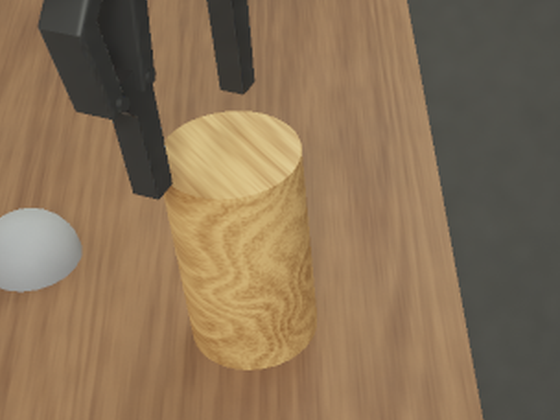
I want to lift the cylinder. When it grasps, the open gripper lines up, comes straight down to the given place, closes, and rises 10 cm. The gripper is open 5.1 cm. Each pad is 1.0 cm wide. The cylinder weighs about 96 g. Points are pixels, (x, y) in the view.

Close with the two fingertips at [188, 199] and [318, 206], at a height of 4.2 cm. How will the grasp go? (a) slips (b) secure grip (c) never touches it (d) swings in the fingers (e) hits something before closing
a
